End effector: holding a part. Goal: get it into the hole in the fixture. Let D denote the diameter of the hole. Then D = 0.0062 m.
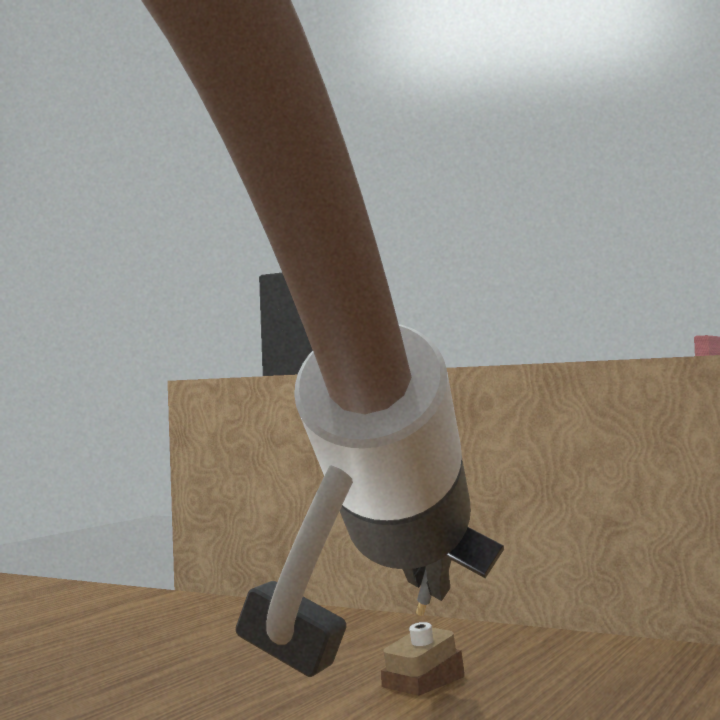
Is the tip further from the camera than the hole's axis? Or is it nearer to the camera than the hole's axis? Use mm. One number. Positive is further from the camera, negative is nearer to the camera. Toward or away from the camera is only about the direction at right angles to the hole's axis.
0.1

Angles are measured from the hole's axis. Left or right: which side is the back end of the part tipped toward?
Right

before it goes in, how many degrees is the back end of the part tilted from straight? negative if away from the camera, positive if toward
+17°

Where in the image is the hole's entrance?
[420, 626]

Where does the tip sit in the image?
[419, 614]

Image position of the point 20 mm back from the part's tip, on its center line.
[426, 589]

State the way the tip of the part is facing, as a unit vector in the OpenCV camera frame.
[-0.21, 0.91, 0.36]

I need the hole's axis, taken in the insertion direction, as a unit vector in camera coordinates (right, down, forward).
[0.15, 0.98, 0.10]

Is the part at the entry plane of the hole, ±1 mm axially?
No

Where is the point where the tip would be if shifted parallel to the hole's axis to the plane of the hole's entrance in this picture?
[421, 626]

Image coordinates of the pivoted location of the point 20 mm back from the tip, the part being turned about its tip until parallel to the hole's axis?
[415, 585]

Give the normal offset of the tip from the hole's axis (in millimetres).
0.8 mm
